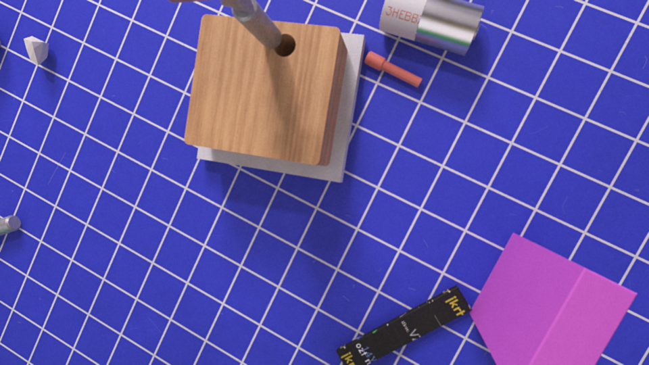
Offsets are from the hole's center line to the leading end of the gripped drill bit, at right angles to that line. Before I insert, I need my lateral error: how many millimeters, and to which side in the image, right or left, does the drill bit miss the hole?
6.1 mm, left
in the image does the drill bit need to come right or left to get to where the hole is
right
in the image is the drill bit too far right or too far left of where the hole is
too far left
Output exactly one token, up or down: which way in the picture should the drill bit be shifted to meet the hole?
down
